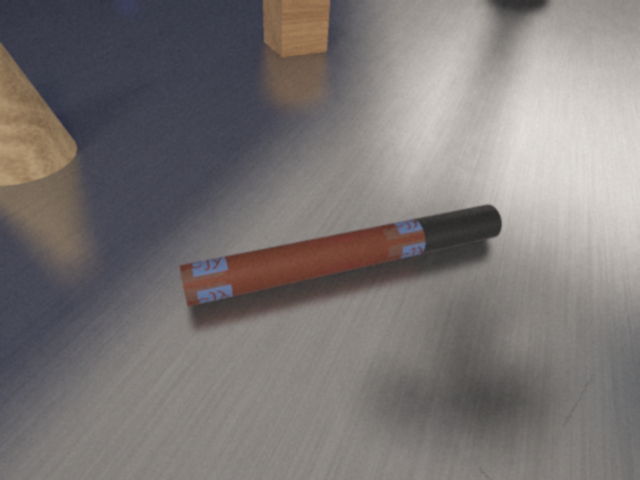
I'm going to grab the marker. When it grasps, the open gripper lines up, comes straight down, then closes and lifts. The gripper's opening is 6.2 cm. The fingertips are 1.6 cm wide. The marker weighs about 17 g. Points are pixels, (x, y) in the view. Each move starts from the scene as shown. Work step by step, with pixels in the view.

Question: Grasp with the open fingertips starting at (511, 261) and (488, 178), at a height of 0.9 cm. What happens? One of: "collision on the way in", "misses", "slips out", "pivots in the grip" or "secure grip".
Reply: Way in: clear.
The fingers overlap it by 0.7 cm from their tips.
They meet a corner or a slope.
That's too steep for friction to hold.
Answer: slips out

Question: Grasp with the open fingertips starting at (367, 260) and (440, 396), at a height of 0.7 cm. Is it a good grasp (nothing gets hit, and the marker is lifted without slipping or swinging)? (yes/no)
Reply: Way in: a finger hits the marker at (346, 238).
Answer: no
